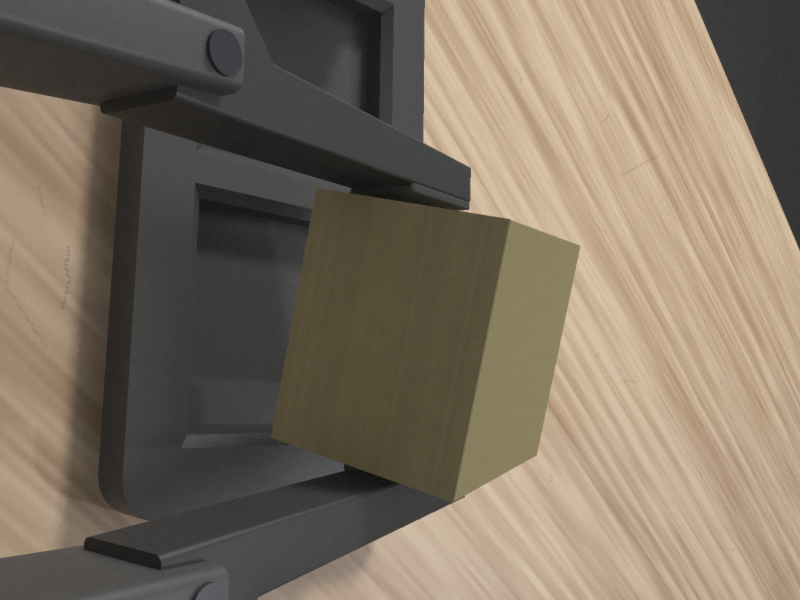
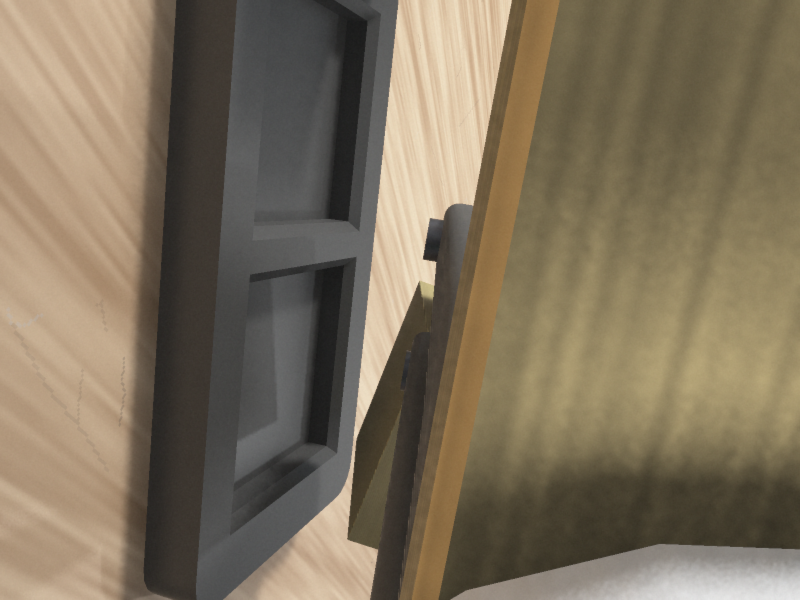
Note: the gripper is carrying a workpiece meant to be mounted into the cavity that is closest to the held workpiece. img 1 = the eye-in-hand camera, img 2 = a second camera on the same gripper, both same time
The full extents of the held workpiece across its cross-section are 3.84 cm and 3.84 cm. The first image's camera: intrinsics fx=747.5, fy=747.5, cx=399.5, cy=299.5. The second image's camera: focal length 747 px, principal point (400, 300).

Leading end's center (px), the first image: (357, 314)
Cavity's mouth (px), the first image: (299, 323)
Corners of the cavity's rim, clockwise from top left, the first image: (204, 195), (383, 234), (379, 432), (192, 436)
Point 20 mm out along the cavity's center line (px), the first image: (365, 315)
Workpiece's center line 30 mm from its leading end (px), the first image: (520, 355)
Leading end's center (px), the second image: (386, 397)
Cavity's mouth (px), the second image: (301, 379)
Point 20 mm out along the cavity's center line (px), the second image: (396, 399)
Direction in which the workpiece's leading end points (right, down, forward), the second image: [-0.93, -0.34, -0.11]
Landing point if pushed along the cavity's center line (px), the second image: (299, 379)
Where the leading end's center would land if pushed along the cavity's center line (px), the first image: (296, 322)
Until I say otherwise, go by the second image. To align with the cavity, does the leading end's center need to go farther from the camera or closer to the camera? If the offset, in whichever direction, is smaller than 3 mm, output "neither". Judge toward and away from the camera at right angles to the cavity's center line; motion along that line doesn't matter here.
neither
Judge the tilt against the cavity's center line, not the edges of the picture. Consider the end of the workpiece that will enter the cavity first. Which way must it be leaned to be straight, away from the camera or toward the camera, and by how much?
Away from the camera, 25°
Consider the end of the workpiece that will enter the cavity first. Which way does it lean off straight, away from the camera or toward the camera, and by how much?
Toward the camera, 25°
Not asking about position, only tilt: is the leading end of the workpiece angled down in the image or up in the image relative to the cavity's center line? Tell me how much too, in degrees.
Up, 7 deg
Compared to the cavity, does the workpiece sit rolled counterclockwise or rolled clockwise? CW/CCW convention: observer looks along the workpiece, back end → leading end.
Counterclockwise
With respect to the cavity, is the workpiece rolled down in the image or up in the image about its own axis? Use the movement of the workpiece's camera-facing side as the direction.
Down
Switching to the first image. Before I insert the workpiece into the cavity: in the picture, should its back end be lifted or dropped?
Lifted
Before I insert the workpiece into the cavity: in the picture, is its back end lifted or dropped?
Dropped
